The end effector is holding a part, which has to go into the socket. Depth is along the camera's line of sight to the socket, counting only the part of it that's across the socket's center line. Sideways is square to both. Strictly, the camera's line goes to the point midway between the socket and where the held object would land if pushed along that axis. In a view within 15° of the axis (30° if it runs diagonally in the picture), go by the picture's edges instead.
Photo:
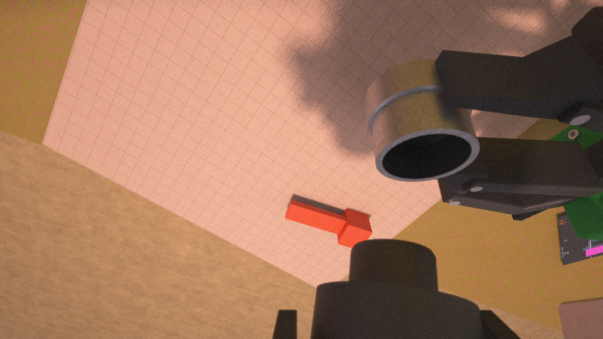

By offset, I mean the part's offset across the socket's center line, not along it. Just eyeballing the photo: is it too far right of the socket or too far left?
It's too far left.

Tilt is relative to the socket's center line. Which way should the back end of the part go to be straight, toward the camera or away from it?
Away from the camera, by 3°.

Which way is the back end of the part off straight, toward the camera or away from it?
Toward the camera, by 3°.

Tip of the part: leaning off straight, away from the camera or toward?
Away

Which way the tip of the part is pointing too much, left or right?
It points too much to the right.

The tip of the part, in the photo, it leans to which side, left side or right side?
right

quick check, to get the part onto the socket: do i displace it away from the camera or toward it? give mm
toward the camera, 5 mm

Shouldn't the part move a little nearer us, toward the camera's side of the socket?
Yes

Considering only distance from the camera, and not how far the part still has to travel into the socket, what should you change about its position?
Move it closer to the camera
